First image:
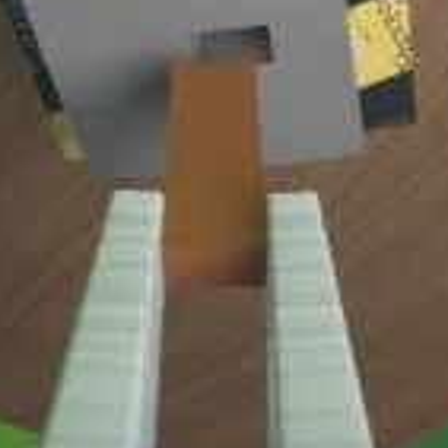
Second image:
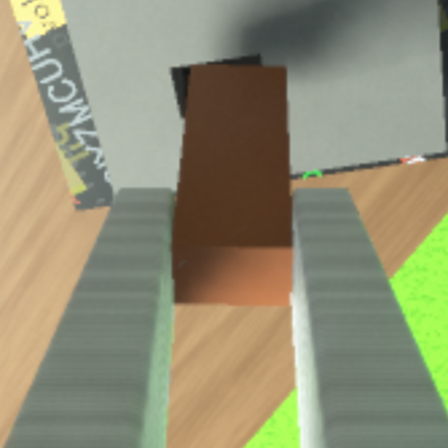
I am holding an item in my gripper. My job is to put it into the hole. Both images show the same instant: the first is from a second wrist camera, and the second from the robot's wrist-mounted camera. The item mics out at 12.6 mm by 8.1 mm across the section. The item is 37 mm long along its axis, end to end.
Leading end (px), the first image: [215, 83]
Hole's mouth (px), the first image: [231, 48]
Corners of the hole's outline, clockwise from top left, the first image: [187, 33], [267, 24], [275, 62], [197, 71]
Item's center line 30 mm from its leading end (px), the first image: [214, 225]
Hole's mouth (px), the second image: [219, 87]
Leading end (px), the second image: [238, 91]
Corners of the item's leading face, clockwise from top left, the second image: [190, 64], [286, 65], [284, 117], [192, 116]
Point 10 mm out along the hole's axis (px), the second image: [219, 122]
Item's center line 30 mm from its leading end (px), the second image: [233, 232]
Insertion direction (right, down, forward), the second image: [0.00, -0.55, 0.83]
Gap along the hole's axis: 6 mm
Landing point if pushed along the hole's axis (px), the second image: [238, 72]
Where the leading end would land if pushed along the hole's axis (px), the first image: [216, 59]
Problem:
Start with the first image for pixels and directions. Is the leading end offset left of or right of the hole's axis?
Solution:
Left
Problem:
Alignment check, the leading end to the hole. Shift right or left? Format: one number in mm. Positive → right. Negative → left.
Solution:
2
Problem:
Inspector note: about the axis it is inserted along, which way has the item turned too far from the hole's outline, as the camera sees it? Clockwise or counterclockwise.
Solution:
clockwise
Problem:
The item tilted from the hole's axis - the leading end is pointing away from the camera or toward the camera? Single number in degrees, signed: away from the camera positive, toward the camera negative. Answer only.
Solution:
4
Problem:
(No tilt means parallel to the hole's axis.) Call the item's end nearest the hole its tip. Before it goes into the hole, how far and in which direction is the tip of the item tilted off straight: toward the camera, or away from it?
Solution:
4° away from the camera
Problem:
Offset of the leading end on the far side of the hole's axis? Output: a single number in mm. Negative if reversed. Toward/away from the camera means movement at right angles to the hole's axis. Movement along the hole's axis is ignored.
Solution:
2
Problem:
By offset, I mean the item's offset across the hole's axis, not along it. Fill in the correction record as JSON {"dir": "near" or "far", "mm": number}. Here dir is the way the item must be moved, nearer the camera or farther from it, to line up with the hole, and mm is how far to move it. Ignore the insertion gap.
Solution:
{"dir": "near", "mm": 2}
